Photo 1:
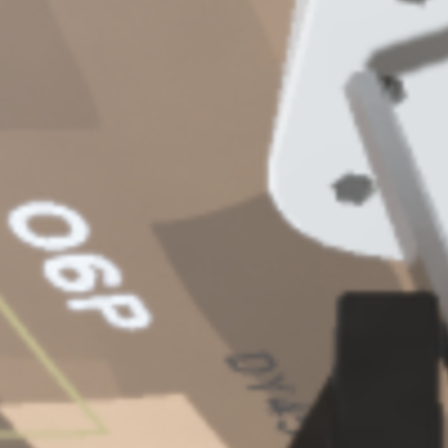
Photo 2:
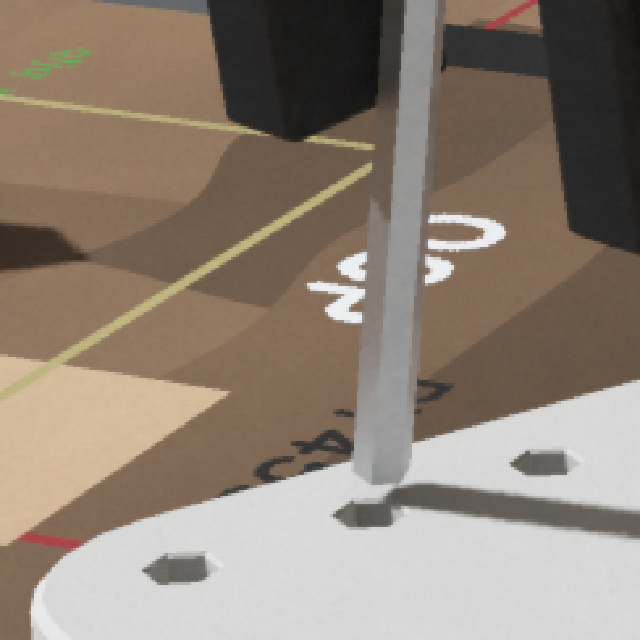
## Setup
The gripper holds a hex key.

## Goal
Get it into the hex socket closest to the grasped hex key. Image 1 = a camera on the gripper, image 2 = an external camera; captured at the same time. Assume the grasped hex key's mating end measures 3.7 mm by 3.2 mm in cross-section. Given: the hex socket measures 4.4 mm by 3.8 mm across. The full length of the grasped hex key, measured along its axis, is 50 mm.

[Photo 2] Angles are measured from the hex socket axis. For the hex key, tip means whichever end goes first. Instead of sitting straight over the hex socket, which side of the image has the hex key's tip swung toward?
Left
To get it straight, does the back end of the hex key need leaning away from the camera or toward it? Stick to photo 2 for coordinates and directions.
Away from the camera
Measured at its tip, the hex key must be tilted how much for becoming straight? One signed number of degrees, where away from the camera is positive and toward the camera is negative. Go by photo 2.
-15°
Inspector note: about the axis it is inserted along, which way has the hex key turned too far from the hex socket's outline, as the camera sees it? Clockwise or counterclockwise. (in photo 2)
counterclockwise
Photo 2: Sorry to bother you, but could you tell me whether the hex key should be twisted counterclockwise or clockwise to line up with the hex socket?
Clockwise
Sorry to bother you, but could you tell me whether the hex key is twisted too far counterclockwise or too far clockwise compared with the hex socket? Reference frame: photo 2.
Counterclockwise
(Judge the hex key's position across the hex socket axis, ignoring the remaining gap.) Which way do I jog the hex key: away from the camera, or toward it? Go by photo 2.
toward
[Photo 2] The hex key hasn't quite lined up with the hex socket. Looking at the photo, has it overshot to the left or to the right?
It has overshot to the right.
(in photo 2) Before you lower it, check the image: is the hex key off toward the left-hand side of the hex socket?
No
